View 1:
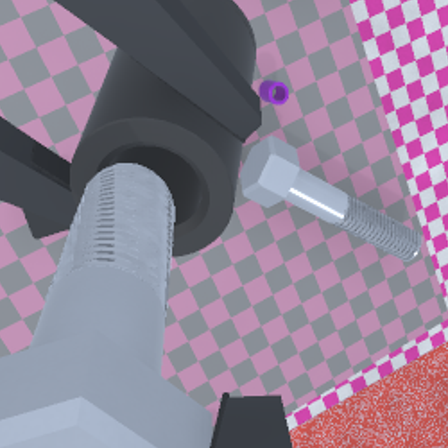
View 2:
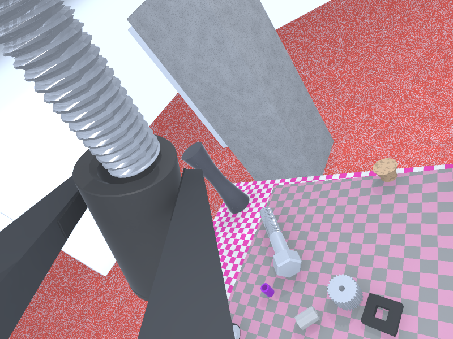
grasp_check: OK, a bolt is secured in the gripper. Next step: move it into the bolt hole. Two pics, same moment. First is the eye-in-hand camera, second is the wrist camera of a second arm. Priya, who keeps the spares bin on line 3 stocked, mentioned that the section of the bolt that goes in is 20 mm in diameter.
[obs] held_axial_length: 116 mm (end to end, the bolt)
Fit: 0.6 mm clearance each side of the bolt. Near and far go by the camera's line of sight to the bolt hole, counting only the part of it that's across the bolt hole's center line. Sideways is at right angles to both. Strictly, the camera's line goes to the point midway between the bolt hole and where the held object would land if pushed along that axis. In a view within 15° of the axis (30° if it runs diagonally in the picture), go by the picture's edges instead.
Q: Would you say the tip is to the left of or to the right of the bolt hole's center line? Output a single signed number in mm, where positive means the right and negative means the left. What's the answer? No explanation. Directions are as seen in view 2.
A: 3.2
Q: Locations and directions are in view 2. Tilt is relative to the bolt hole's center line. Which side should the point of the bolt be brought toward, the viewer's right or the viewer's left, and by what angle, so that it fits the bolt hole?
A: The viewer's left, 17°
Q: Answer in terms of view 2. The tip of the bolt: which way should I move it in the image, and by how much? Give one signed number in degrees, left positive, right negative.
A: 17°
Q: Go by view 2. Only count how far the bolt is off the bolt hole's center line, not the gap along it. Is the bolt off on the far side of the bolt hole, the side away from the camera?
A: No
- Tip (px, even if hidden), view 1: [129, 205]
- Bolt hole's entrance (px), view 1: [152, 193]
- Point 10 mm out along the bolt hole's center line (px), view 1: [145, 218]
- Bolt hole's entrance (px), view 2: [126, 159]
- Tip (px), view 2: [135, 157]
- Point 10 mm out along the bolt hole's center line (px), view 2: [118, 136]
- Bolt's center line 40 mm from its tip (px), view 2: [49, 45]
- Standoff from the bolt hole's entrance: 2.7 mm
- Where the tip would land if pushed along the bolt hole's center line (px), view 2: [137, 163]
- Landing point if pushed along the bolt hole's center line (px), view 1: [131, 199]
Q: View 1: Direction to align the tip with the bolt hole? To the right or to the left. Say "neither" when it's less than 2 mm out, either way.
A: Right
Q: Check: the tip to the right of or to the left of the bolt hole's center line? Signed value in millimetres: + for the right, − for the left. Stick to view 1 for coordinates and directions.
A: -4.0
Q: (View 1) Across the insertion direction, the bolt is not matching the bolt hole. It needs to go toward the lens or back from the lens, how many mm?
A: Toward the lens, 3.3 mm.
